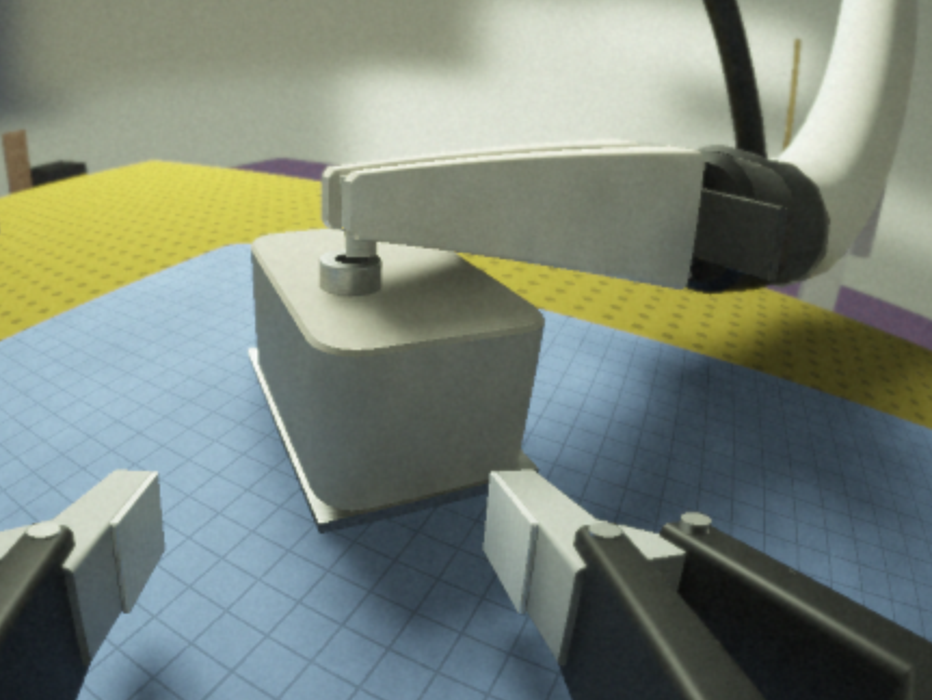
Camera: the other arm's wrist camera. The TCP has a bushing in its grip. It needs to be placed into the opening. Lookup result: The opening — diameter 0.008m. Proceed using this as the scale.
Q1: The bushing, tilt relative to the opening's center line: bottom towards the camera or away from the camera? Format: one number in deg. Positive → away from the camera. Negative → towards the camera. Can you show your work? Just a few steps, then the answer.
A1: If it were straight, the bushing would be seen about 72° from end-on
It's seen about 82° from end-on
Its top leans 82 - 72 = 10° away from the camera, so its bottom points towards the camera
Answer: -10
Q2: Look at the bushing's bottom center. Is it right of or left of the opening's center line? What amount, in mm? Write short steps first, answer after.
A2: Bottom at [361, 255], opening at [350, 258]
Gap along the axis ≈ 0.9 mm
Pushed straight in, it lands at [361, 258]
Its miss has a component of 11.2 px right
Scale that way ≈ 4.19 px/mm
Offset = 11.2 / 4.19 = 2.7 mm
Answer: right, 2.7 mm
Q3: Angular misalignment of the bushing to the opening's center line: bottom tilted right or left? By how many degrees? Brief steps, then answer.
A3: Bottom at [361, 255]
10 mm back along its center line: [358, 213]
If it were straight, that would be at [362, 214]
The difference has a component of 3.7 px left
At about 4.28 px/mm, that's 3.7 / 4.28 = 0.9 mm
Its top leans asin(0.9 / 10) = 5° that way, so its bottom points right
Answer: right, 5 degrees
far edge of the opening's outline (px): [350, 253]
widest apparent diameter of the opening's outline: 33 px
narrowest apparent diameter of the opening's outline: 11 px
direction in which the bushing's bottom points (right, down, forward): [0.08, 0.95, 0.30]
